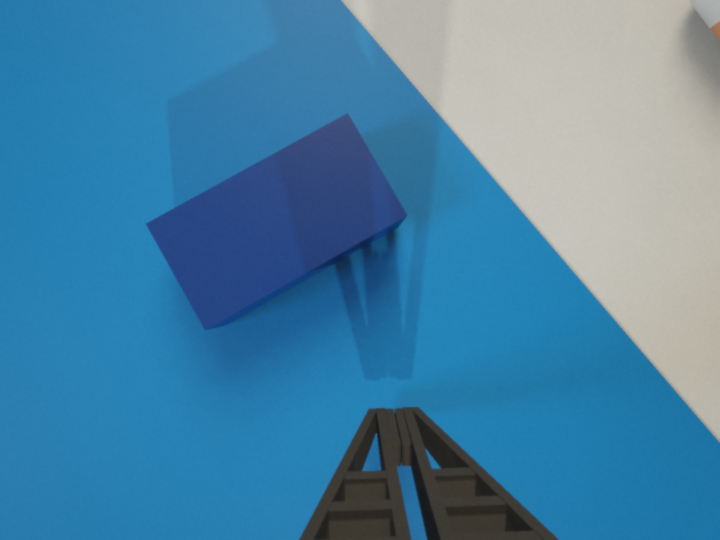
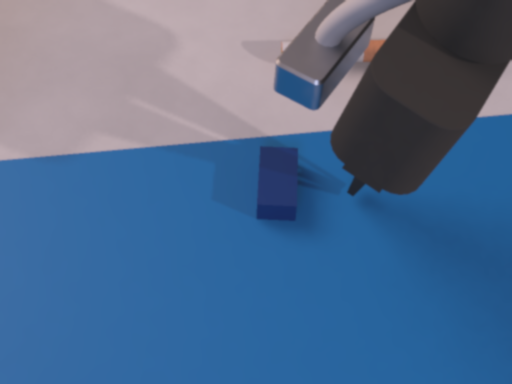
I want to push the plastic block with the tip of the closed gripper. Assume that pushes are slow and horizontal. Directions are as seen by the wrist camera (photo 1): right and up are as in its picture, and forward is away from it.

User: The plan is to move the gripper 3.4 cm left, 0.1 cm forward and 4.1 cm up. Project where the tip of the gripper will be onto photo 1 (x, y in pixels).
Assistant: (244, 234)

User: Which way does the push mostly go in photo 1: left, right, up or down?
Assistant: up

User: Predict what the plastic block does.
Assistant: It slides, and turns clockwise by about 40° (seen from above).
